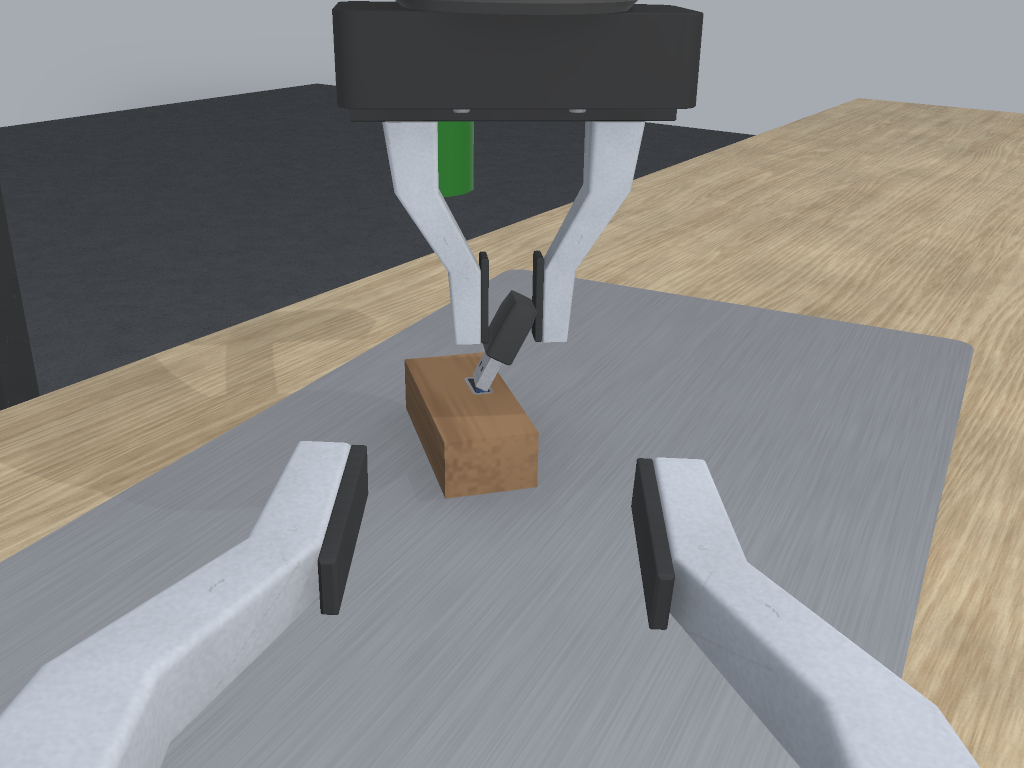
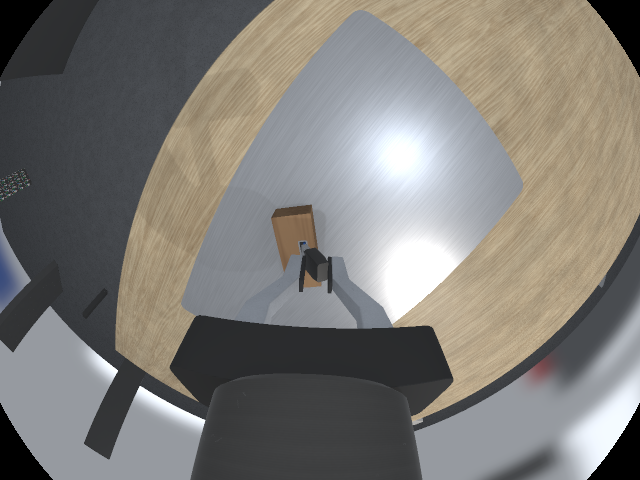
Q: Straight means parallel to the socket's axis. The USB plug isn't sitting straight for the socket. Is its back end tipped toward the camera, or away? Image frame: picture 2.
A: Toward
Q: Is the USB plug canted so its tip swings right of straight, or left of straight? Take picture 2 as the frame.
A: Left
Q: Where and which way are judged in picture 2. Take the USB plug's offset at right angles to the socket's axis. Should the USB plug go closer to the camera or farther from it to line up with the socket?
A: Closer
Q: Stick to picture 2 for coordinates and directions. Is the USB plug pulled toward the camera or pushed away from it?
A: pushed
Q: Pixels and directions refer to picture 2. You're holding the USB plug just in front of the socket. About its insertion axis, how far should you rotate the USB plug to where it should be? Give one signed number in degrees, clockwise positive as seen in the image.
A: -10°
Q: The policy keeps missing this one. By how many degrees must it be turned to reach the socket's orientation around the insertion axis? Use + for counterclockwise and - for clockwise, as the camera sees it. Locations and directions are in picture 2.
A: 10°
